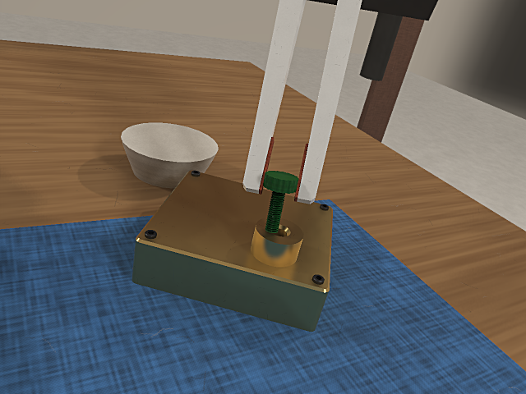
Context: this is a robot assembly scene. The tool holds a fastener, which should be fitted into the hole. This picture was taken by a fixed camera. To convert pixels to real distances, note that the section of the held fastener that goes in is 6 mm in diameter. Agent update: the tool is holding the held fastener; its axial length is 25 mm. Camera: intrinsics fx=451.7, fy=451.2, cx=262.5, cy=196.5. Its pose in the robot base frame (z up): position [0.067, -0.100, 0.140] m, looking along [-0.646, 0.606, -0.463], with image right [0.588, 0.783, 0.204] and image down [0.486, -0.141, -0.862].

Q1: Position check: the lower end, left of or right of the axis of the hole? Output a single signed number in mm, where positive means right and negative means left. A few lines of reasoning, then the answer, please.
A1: Lower end at (271, 230), hole at (279, 230)
Gap along the axis ≈ 0.7 mm
Pushed straight in, it lands at (271, 231)
Its miss has a component of 7.9 px left
Scale that way ≈ 2.27 px/mm
Offset = 7.9 / 2.27 = 3.5 mm
Answer: -3.5
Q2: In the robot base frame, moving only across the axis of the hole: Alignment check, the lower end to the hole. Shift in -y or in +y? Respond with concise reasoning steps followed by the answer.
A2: Move right ≈ 3.5 mm, along [0.72, 0.69, 0.00]
Move away from the camera ≈ 3.3 mm, along [-0.69, 0.72, 0.00]
y: 3.5 × 0.69 + 3.3 × 0.72 = 4.8 mm
Answer: +y
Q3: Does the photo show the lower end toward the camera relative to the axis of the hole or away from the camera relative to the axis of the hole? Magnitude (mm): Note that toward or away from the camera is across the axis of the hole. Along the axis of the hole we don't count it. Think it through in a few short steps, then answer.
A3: Lower end at (271, 230), hole at (279, 230)
Gap along the axis ≈ 0.7 mm
Pushed straight in, it lands at (271, 231)
Its miss has a component of 3.9 px toward the camera
Scale that way ≈ 1.18 px/mm
Offset = 3.9 / 1.18 = 3.3 mm
Answer: Toward, 3.3 mm
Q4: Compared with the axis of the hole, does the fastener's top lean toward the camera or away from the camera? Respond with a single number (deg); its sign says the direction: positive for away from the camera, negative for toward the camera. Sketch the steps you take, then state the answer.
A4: Lower end at (271, 230)
20 mm back along its center line: (279, 187)
If it were straight, that would be at (281, 191)
The difference has a component of 3.8 px away from the camera
At about 1.04 px/mm, that's 3.8 / 1.04 = 3.7 mm
Its top leans asin(3.7 / 20) = 11° that way, so its lower end points toward the camera
Answer: 11
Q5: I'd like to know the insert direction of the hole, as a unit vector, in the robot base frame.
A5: [0.00, 0.00, -1.00]
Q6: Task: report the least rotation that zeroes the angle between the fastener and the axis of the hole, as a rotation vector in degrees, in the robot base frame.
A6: [5, 10, 0]
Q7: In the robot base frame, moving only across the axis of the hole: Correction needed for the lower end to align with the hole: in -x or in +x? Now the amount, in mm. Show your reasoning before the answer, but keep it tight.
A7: Move right ≈ 3.5 mm, along [0.72, 0.69, 0.00]
Move away from the camera ≈ 3.3 mm, along [-0.69, 0.72, 0.00]
x: 3.5 × 0.72 + 3.3 × -0.69 = 0.2 mm
Answer: +x, 0.2 mm
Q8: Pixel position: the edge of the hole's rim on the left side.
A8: (271, 228)
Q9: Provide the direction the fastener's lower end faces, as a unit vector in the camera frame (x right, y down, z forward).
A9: [-0.17, 0.94, 0.29]
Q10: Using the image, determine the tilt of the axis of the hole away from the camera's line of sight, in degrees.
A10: 59 deg
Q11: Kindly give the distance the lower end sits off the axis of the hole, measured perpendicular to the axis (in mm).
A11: 4.8 mm
